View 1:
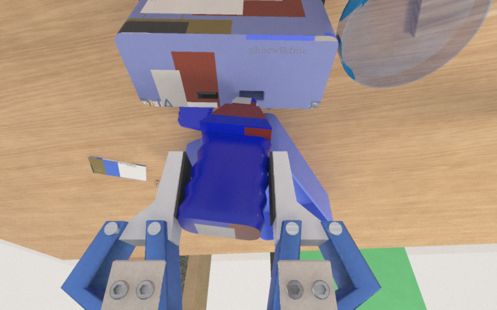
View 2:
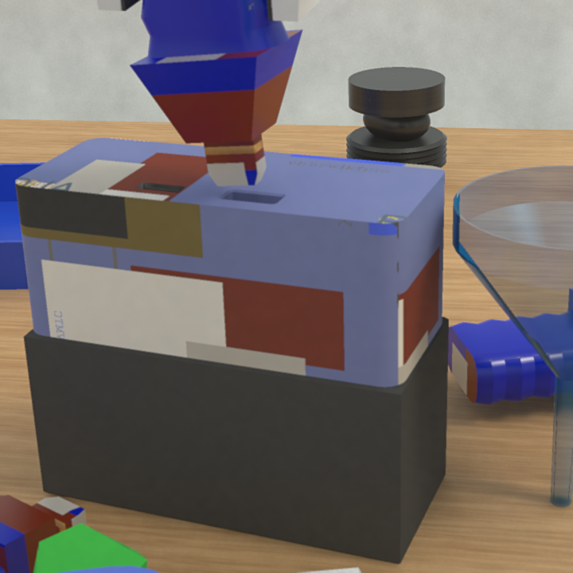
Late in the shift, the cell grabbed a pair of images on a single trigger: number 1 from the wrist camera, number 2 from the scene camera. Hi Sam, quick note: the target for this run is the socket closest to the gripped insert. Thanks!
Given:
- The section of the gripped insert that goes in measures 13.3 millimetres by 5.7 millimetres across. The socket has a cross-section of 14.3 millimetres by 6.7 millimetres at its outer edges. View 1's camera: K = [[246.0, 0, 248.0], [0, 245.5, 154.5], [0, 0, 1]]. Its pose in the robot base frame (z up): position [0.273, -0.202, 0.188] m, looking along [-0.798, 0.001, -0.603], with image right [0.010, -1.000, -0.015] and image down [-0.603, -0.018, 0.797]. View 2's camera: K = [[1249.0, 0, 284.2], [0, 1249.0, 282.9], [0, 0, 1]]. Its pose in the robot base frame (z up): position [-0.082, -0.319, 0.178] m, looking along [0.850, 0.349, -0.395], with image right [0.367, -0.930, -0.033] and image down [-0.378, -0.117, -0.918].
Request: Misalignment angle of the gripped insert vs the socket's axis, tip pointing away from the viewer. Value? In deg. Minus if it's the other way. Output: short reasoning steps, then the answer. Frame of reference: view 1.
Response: Tip at (245, 100)
50 mm back along its center line: (230, 175)
If it were straight, that would be at (243, 176)
The difference has a component of 0.1 px toward the viewer
At about 1.22 px/mm, that's 0.1 / 1.22 = 0.1 mm
Its rear end leans asin(0.1 / 50) = 0° that way
Answer: 0
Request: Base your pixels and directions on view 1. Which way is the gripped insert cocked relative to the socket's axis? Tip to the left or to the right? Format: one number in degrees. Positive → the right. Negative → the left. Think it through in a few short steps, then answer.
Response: Tip at (245, 100)
50 mm back along its center line: (230, 175)
If it were straight, that would be at (243, 176)
The difference has a component of 12.9 px to the left
At about 2.28 px/mm, that's 12.9 / 2.28 = 5.7 mm
Its rear end leans asin(5.7 / 50) = 7° that way, so its tip points to the right
Answer: 7
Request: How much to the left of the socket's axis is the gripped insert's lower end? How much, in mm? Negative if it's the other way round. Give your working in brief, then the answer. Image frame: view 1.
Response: Tip at (245, 100), socket at (251, 96)
Gap along the axis ≈ 3.4 mm
Pushed straight in, it lands at (245, 96)
Its miss has a component of 5.3 px to the left
Scale that way ≈ 1.76 px/mm
Offset = 5.3 / 1.76 = 3.0 mm
Answer: 3.0
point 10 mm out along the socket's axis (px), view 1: (251, 108)
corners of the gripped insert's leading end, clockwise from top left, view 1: (236, 96), (254, 98), (254, 104), (237, 102)
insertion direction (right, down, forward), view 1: [0.01, -0.80, 0.60]
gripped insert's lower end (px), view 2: (239, 183)
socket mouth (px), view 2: (252, 196)
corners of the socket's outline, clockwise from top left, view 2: (219, 198), (231, 189), (284, 194), (274, 203)
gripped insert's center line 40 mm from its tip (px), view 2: (213, 18)
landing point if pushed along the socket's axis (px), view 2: (240, 196)
